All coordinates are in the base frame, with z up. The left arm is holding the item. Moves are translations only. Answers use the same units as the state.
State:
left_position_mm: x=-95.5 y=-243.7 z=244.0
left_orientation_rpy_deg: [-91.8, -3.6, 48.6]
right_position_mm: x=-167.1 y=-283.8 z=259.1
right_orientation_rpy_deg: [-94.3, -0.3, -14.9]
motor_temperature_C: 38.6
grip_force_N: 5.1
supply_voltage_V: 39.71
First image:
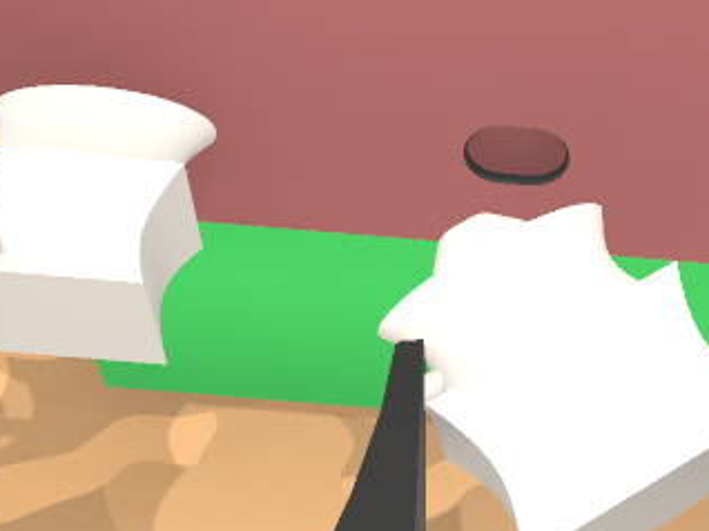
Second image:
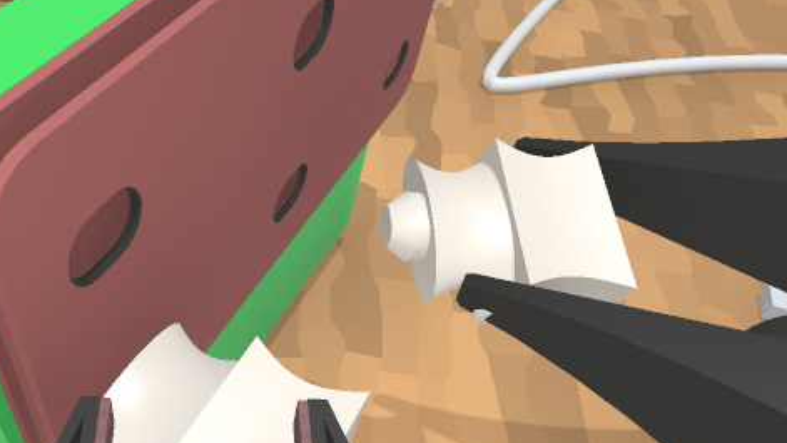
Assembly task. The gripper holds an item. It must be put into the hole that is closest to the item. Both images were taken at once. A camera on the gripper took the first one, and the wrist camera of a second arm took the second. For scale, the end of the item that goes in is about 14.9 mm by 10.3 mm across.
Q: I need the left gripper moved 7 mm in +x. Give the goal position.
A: x=-88.5 y=-243.7 z=244.0
